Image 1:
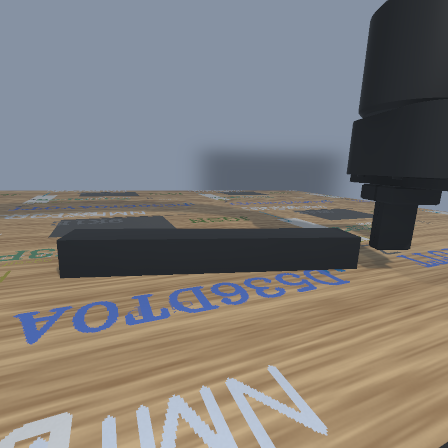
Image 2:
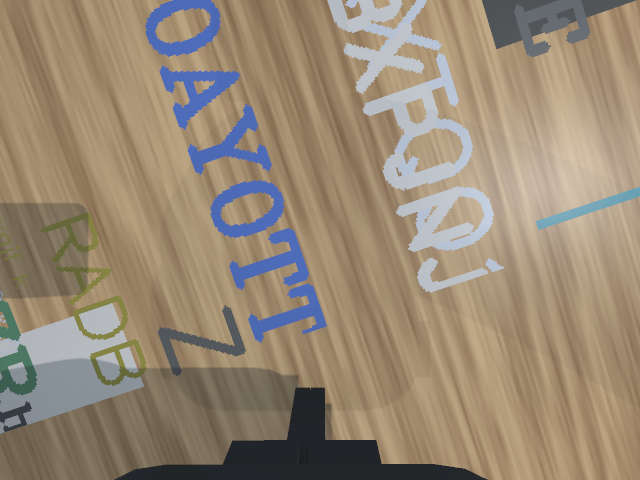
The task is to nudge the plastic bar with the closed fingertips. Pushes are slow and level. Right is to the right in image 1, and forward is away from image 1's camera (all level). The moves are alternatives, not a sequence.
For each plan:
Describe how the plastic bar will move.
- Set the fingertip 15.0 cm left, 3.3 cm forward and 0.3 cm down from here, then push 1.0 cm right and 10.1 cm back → It slides, and turns counterclockwise by about 40° (seen from above).
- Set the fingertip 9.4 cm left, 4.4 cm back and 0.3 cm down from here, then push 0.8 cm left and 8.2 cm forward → It slides, and turns counterclockwise by about 35° (seen from above).
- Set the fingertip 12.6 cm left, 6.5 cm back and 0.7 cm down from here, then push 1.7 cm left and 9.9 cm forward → It slides, and turns clockwise by about 40° (seen from above).
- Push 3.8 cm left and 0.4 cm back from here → It slides along with almost no turn.
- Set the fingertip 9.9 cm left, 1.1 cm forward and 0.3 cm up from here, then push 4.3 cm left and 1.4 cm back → It slides along with almost no turn.
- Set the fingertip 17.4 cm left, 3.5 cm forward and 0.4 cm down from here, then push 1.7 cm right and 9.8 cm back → It slides, and turns counterclockwise by about 35° (seen from above).
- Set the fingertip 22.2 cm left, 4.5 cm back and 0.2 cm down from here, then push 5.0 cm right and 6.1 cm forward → It slides, and turns clockwise by about 20° (seen from above).
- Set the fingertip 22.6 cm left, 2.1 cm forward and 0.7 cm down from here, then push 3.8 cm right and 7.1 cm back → It slides, and turns counterclockwise by about 20° (seen from above).
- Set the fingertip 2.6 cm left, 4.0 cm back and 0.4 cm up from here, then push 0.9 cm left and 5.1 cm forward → It slides, and turns counterclockwise by about 15° (seen from above).
